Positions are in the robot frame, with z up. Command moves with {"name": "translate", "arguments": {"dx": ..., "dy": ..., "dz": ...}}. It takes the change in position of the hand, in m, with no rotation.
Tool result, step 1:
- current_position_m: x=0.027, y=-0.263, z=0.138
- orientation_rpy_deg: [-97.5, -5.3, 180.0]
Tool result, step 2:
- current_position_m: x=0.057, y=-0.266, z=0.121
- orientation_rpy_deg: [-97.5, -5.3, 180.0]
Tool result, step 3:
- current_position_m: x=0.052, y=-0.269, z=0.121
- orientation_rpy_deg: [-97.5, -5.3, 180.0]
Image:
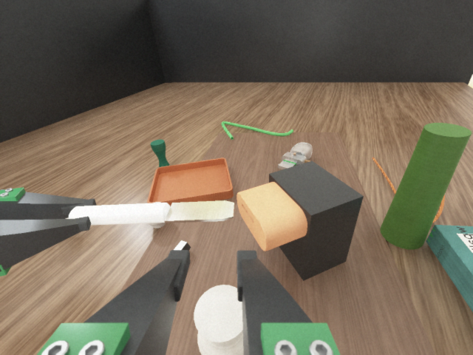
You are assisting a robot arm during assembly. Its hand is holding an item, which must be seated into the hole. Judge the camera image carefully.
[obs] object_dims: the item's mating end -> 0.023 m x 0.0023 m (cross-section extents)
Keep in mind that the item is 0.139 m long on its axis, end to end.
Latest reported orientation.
[-97.5, -5.3, 180.0]
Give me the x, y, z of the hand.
x=0.052, y=-0.269, z=0.121
